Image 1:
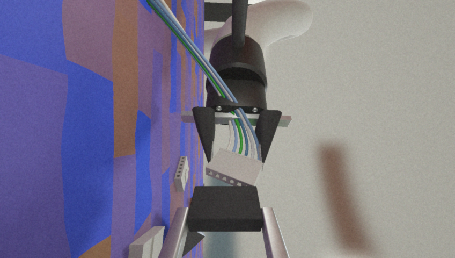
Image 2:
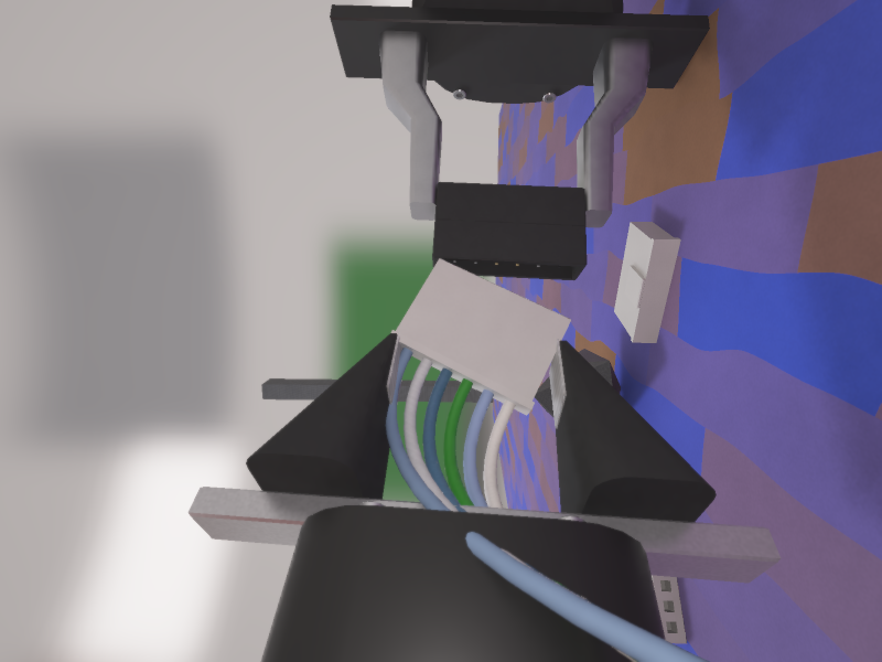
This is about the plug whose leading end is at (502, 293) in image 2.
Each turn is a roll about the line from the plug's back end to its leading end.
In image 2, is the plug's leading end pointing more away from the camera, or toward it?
away
